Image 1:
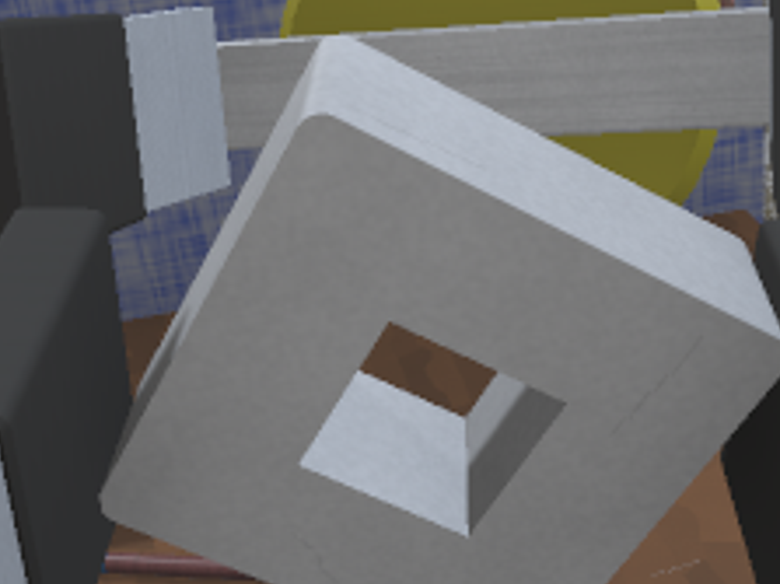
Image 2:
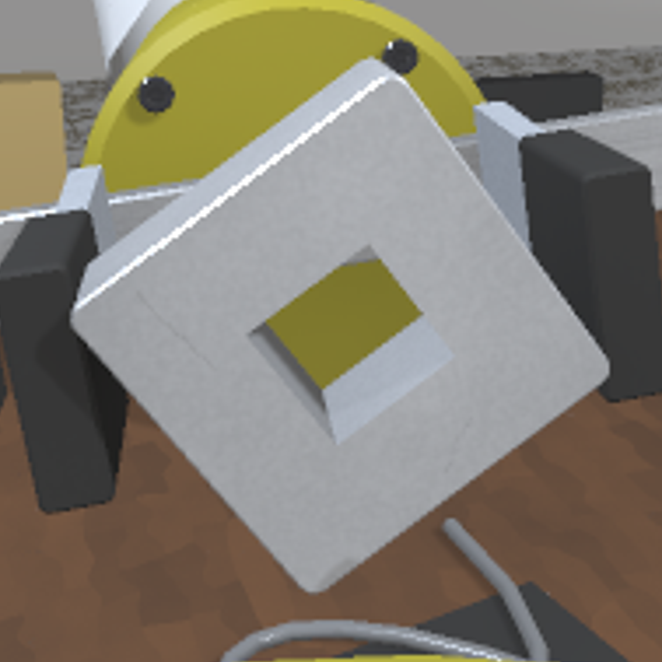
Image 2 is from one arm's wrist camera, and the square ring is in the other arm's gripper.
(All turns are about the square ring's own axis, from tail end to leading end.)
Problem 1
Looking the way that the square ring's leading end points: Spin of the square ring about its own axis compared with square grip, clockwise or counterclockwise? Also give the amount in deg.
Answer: 28° clockwise
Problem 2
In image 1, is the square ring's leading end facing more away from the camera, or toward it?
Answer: Away
